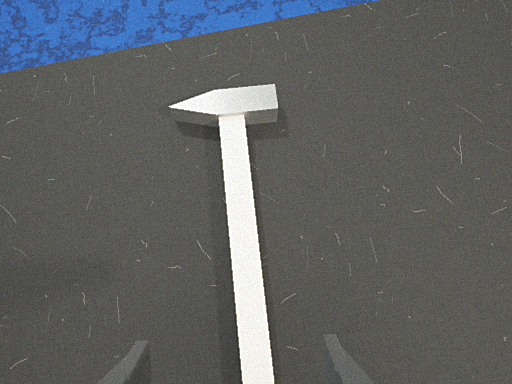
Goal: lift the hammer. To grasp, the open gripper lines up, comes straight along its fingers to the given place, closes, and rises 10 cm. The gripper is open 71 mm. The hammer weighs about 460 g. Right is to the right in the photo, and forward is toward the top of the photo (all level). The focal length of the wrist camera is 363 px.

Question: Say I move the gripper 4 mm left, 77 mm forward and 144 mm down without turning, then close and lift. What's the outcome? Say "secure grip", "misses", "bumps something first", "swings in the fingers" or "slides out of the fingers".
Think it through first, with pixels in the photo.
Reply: Open fingertips: [202, 239] and [285, 236]
Their height above the table: 10 mm
Way in: clear.
The fingers overlap it by 13 mm from their tips.
Width at the pads: 23 mm
Once gripped, the pads press on it head-on.
Weight: about 460 g
Center of mass: [235, 124]
That's more twist than the pads can resist.
Answer: swings in the fingers
